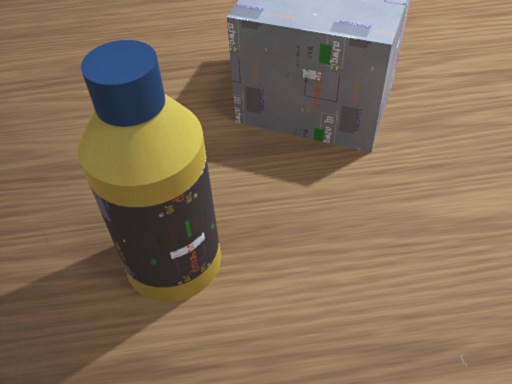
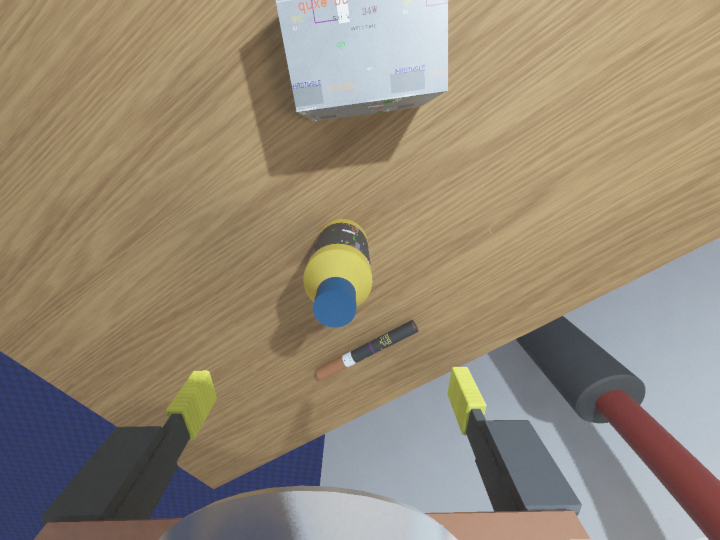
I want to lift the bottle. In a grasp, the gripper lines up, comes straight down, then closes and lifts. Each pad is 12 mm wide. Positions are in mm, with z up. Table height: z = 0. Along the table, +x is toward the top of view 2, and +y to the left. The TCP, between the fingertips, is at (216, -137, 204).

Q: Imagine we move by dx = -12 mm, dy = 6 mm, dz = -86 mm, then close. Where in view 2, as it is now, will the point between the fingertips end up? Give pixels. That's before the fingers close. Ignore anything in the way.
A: (333, 300)

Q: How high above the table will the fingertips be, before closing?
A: 118 mm

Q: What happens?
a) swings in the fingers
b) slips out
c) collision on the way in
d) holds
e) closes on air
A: d

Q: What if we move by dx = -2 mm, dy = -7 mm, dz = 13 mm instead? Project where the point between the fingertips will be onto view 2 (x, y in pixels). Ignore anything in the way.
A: (347, 415)

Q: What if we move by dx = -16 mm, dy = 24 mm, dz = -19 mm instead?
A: (286, 378)
